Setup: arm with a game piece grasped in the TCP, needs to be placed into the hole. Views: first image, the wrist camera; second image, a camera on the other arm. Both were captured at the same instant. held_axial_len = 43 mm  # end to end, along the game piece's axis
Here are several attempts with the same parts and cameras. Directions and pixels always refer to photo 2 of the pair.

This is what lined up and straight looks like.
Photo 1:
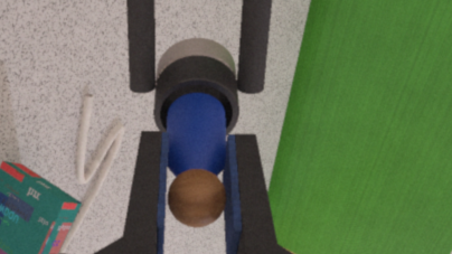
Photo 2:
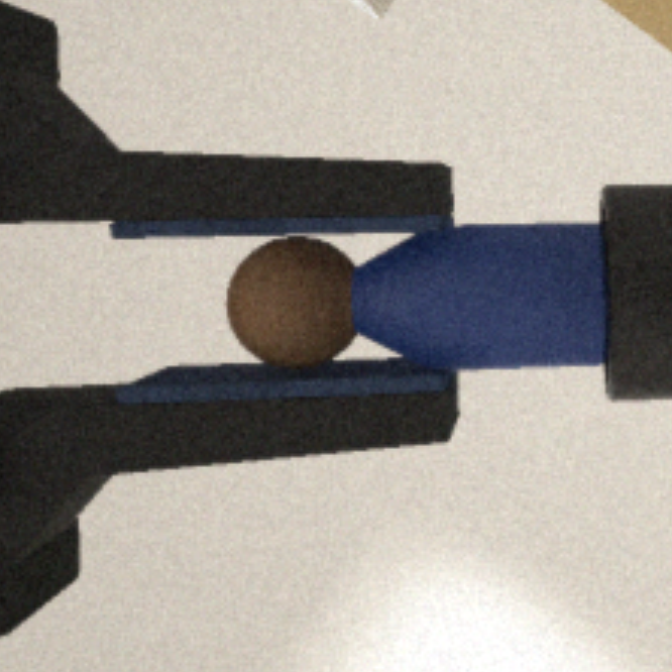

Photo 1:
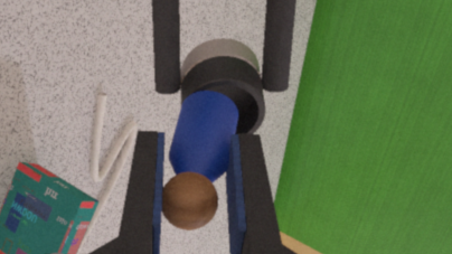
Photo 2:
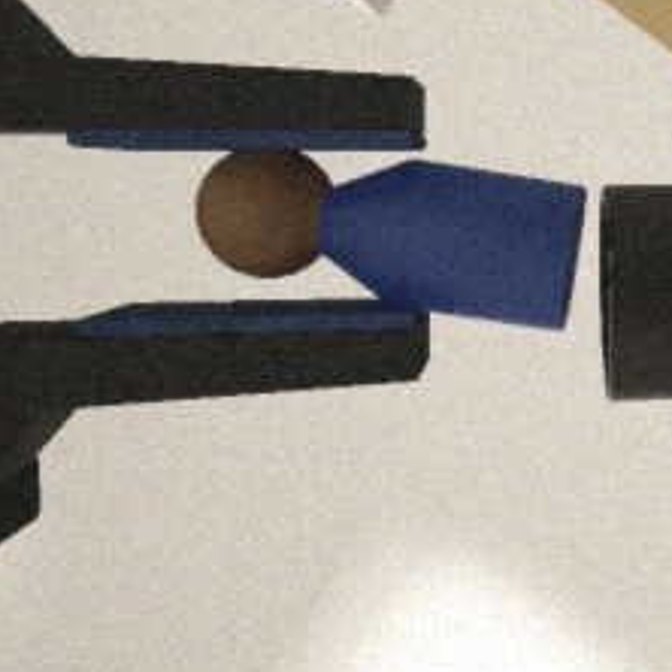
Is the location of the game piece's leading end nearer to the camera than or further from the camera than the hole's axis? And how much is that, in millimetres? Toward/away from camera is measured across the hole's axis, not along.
nearer, 3.9 mm
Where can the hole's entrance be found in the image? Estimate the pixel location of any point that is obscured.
(604, 293)

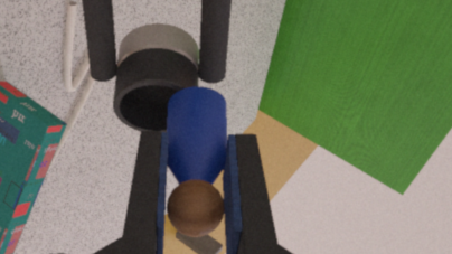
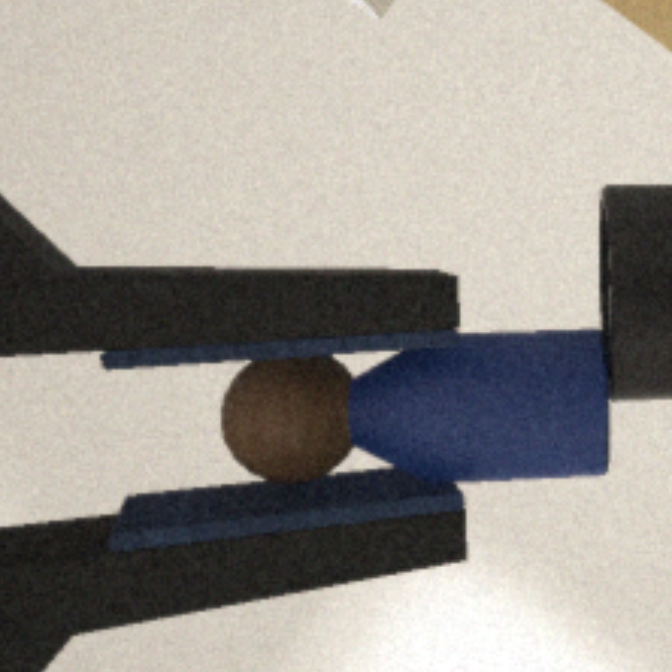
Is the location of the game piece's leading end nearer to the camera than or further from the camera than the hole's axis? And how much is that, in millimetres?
nearer, 1.5 mm
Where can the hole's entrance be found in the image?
(604, 293)

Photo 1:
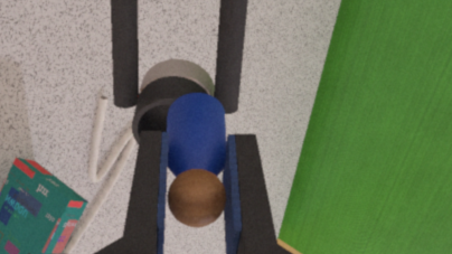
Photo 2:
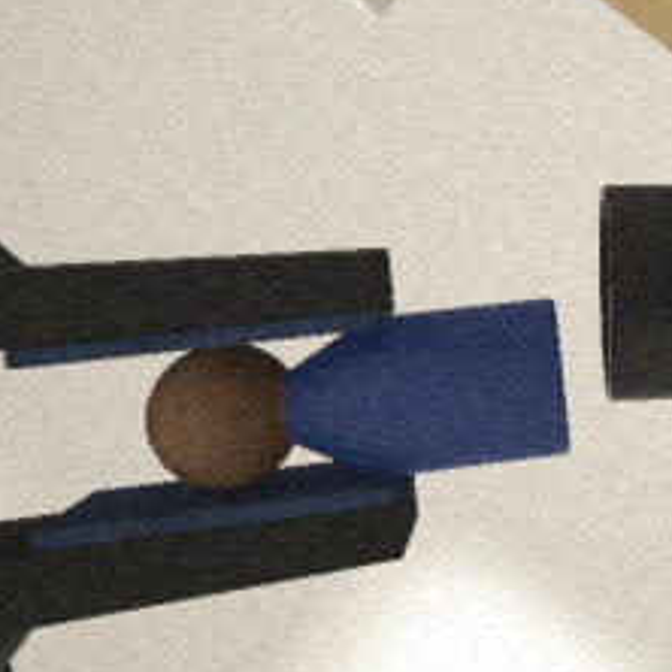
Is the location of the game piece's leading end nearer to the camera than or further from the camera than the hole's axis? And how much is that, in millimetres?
nearer, 10.7 mm
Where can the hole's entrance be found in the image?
(604, 293)

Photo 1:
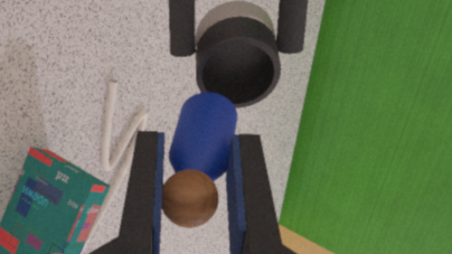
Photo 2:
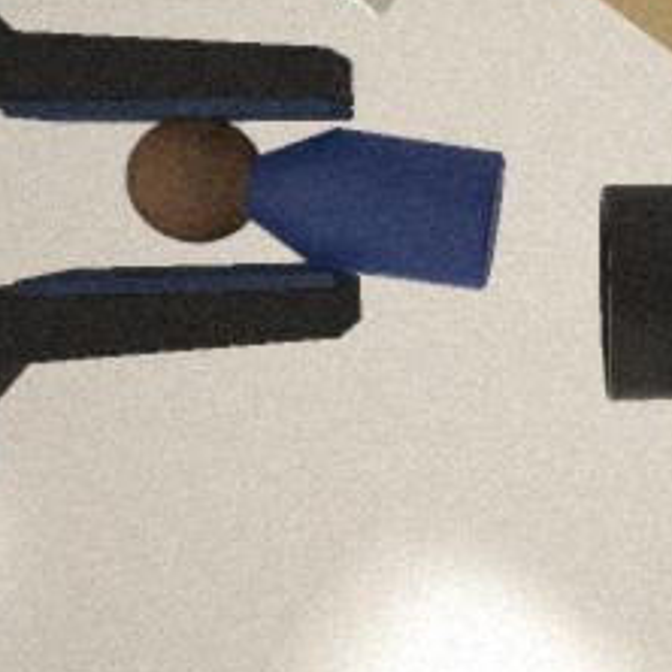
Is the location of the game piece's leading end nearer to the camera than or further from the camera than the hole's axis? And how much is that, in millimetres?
further, 4.9 mm
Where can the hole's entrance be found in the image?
(604, 293)

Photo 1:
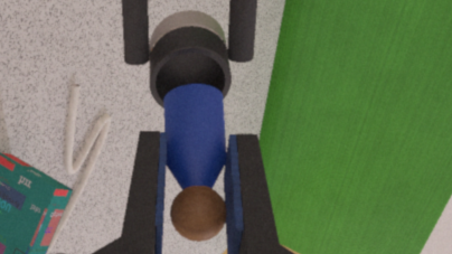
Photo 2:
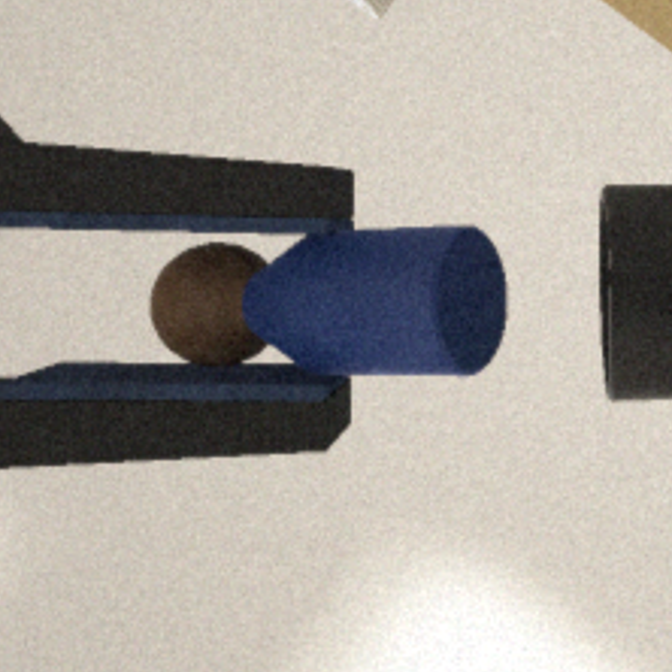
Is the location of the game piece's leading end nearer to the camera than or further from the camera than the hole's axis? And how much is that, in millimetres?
nearer, 5.2 mm
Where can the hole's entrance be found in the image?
(604, 293)
